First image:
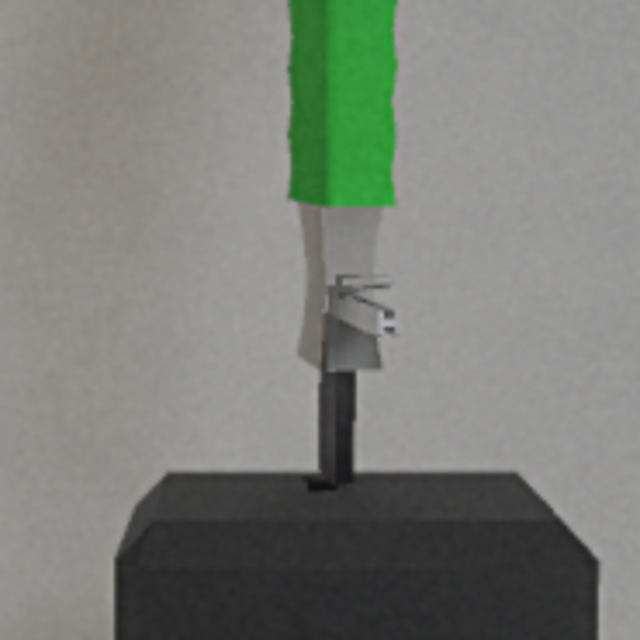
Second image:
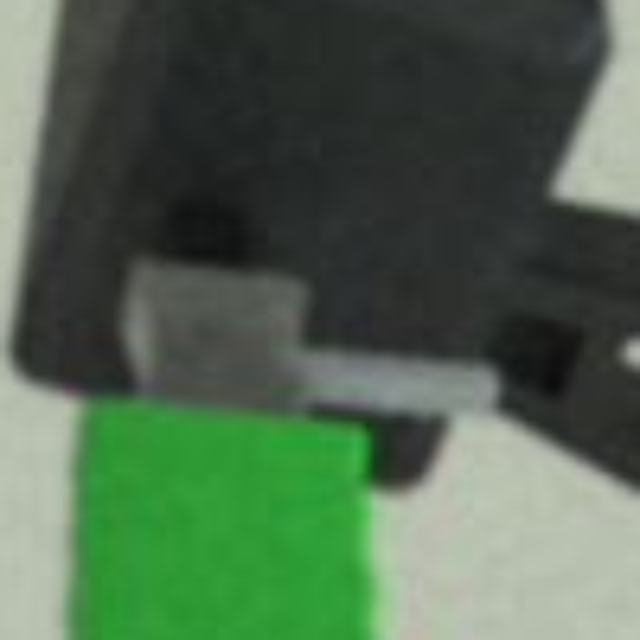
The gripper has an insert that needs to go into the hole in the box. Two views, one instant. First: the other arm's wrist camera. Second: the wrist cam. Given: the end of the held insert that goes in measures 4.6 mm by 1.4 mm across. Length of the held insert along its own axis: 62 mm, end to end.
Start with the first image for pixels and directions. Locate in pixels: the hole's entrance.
(320, 484)
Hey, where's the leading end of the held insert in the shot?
(337, 478)
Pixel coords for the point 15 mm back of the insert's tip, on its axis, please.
(339, 244)
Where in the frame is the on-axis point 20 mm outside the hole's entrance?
(321, 168)
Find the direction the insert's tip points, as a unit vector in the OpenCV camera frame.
[0.00, 0.99, 0.10]
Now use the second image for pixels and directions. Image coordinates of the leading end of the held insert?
(210, 213)
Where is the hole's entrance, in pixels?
(220, 236)
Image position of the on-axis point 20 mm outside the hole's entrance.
(209, 518)
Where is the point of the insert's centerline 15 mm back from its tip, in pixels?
(215, 418)
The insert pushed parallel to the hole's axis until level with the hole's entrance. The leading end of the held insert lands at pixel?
(210, 210)
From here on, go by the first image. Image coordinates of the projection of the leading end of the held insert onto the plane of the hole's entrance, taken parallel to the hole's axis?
(337, 482)
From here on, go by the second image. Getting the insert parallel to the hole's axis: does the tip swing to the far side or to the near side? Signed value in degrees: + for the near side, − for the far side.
-1
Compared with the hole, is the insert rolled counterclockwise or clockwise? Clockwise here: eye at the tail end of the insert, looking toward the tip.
Counterclockwise
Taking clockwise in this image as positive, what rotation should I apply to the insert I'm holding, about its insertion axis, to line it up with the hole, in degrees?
+11°
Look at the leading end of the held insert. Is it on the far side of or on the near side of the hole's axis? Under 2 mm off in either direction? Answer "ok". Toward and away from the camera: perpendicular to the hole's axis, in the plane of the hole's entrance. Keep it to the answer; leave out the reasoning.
ok
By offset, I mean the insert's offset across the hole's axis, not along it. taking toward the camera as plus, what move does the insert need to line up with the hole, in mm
-1 mm
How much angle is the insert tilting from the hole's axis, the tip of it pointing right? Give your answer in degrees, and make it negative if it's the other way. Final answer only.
-2
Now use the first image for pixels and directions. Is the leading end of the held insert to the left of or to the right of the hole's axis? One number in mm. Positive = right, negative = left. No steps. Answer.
1
